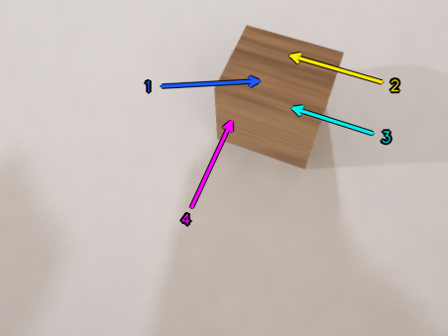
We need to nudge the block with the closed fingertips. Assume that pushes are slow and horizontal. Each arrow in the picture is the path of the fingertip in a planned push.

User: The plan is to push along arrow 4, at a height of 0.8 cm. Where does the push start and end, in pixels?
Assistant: From (191, 207) to (231, 121)

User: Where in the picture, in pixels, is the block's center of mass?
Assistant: (276, 98)

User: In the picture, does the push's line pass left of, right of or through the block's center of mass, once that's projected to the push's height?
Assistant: Left of it

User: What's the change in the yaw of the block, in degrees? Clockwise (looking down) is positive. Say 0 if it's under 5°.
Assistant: 37
